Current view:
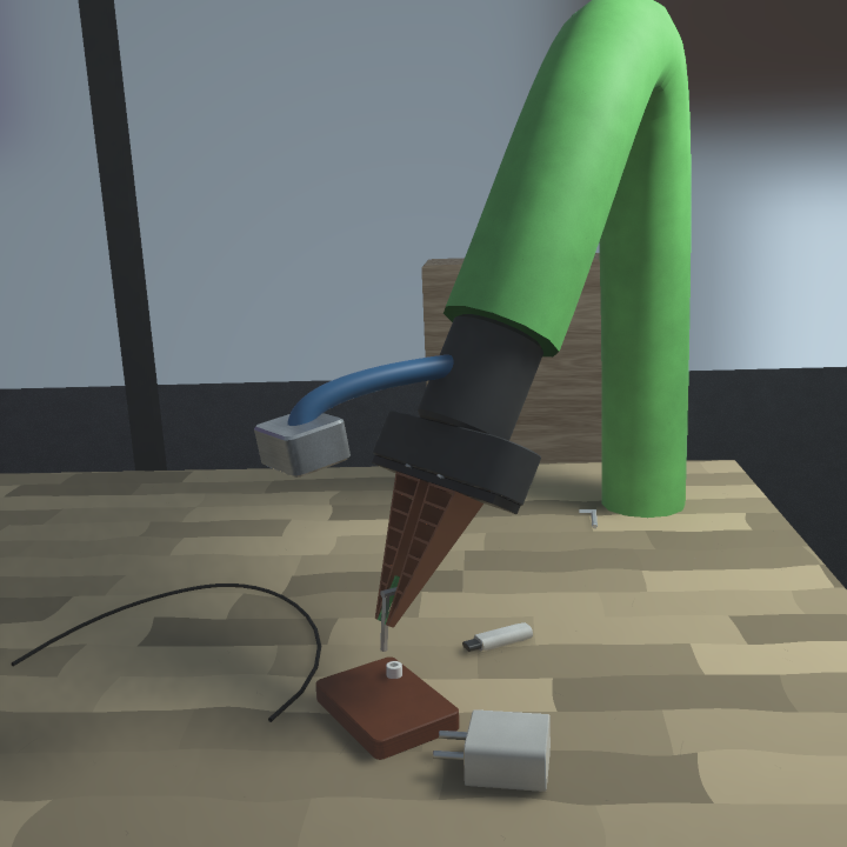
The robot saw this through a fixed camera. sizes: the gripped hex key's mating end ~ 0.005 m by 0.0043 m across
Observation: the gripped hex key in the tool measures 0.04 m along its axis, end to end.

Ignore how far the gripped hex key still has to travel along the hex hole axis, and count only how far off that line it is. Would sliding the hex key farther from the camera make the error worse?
Yes

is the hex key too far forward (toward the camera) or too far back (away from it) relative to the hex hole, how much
too far back, 2.9 mm

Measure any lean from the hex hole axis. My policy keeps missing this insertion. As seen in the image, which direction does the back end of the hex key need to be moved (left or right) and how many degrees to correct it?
Left, 5 degrees

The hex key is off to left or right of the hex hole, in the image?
Left
